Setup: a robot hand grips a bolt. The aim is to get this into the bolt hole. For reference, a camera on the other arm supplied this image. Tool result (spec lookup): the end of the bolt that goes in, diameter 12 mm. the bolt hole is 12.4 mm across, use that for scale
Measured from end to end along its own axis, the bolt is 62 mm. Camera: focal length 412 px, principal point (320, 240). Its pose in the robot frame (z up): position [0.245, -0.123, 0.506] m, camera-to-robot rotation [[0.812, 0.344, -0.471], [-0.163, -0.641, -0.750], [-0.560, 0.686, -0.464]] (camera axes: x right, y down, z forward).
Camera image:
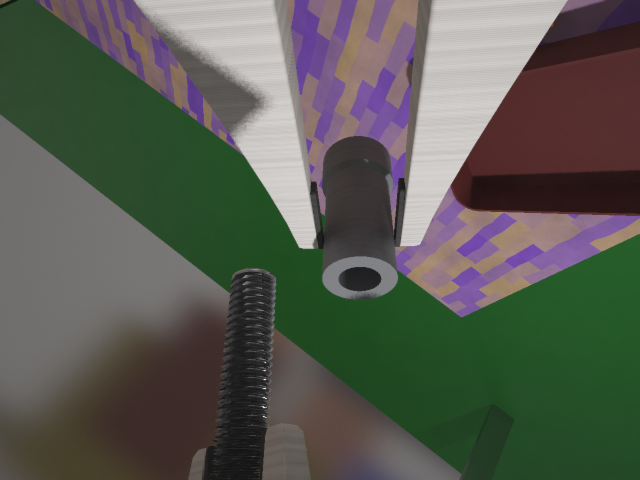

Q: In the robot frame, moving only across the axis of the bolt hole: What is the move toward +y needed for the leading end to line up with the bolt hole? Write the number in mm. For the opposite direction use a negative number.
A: -13.0
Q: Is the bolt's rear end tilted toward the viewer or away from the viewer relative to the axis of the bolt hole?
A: Away
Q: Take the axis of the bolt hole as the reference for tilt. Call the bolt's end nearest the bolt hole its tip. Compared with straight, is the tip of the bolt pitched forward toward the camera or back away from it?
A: The tip is pitched forward toward the camera.
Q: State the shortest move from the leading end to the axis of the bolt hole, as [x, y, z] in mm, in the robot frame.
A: [22.6, -13.0, -14.3]
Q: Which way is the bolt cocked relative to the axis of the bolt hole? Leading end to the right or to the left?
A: Left
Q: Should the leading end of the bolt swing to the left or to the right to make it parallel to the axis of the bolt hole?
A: Right
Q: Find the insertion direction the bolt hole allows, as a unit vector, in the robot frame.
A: [-0.53, 0.00, -0.85]
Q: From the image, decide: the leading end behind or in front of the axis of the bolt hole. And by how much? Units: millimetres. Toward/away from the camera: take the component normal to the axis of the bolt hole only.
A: 6.8 mm in front
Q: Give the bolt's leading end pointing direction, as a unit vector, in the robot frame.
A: [-0.55, 0.14, -0.82]
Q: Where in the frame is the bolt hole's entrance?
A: (359, 279)
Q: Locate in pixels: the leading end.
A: (254, 278)
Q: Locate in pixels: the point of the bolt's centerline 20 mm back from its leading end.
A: (248, 353)
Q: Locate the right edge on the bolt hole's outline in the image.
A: (381, 280)
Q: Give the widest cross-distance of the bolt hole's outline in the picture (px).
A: 43
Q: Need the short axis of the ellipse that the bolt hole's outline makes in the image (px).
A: 24
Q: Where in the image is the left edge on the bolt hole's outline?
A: (338, 278)
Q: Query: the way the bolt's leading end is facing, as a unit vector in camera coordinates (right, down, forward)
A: [-0.01, -0.84, 0.54]
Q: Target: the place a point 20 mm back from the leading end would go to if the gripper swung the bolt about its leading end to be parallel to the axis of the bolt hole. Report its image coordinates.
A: (242, 349)
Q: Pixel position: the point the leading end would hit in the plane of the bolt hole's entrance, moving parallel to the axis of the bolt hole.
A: (257, 258)
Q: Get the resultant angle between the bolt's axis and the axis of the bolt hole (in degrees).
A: 8
